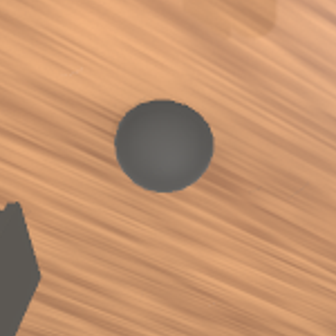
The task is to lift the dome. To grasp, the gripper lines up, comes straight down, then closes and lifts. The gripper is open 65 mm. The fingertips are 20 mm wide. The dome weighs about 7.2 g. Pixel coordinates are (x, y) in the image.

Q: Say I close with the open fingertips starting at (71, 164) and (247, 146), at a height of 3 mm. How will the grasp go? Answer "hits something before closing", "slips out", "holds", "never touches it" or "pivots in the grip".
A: holds
